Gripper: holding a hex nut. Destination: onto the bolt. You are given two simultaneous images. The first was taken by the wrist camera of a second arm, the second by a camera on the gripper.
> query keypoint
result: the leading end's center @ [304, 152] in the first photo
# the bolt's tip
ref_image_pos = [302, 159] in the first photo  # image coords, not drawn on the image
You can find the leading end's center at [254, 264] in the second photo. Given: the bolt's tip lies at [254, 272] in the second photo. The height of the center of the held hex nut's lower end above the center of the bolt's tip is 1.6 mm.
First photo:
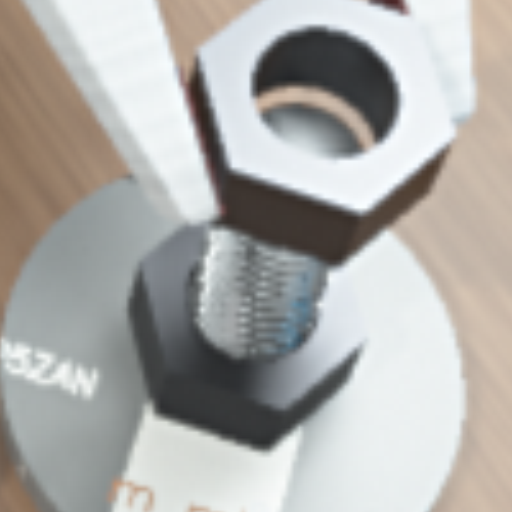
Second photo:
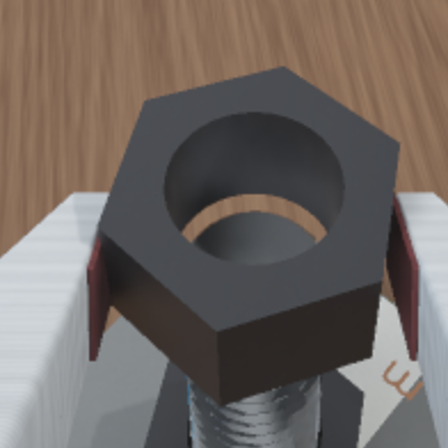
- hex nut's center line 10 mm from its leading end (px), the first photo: [320, 108]
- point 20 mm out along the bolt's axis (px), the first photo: [333, 70]
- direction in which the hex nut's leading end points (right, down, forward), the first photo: [-0.11, 0.62, 0.78]
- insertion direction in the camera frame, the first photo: [-0.10, 0.62, 0.78]
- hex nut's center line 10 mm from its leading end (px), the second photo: [254, 206]
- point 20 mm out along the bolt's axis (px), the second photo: [254, 150]
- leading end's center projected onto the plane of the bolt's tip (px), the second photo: [254, 272]
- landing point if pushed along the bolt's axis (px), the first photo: [302, 159]
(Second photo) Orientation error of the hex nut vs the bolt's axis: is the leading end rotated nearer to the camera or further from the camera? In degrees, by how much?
0°
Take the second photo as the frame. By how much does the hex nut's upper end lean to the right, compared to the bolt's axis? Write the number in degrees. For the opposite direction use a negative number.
0
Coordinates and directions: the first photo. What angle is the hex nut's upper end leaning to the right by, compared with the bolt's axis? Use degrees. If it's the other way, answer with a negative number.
0
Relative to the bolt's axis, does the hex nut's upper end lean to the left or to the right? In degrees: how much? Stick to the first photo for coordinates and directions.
0°
